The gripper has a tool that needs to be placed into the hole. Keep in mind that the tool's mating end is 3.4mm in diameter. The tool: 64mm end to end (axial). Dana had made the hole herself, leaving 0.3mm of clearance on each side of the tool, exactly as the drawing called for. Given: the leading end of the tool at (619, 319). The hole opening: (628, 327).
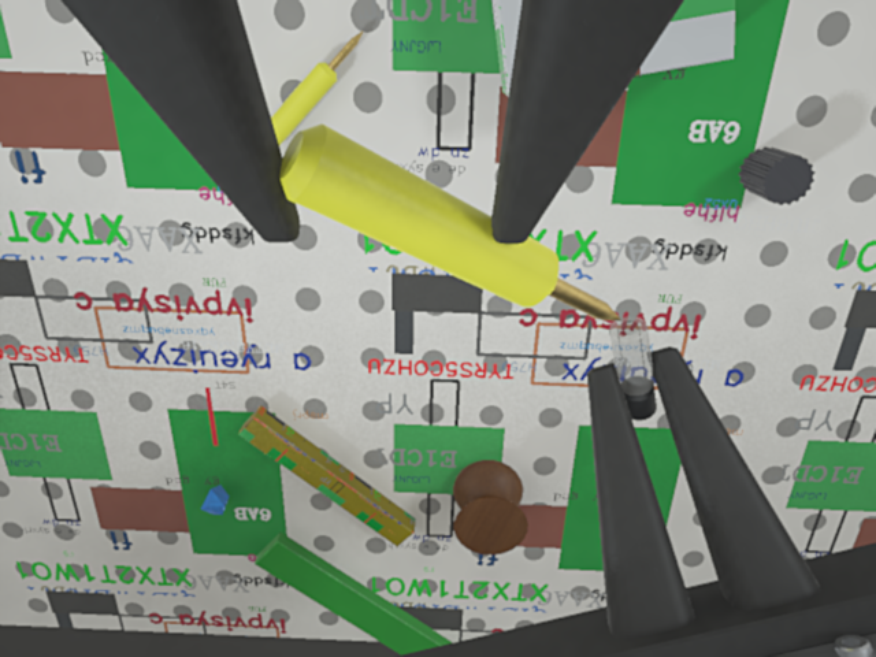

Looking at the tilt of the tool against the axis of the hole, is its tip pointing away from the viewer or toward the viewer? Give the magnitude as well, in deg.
19.6° away
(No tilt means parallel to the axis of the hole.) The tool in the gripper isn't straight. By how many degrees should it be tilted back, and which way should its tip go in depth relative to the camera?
19.6°, tip toward the camera
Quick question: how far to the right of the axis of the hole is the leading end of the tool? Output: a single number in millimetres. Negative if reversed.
-1
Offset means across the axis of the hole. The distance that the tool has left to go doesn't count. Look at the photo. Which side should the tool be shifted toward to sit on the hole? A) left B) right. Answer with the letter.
B
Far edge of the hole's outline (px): (626, 320)
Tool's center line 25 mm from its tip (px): (519, 269)
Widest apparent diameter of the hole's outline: 23 px
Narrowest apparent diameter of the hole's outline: 15 px
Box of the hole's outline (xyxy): [616, 320, 639, 335]
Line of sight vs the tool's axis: 42.7°
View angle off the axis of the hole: 47.1°
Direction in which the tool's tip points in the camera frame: [0.79, 0.31, 0.54]
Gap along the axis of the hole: 2 mm
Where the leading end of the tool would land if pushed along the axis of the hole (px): (620, 328)
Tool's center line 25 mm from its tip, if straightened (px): (601, 200)
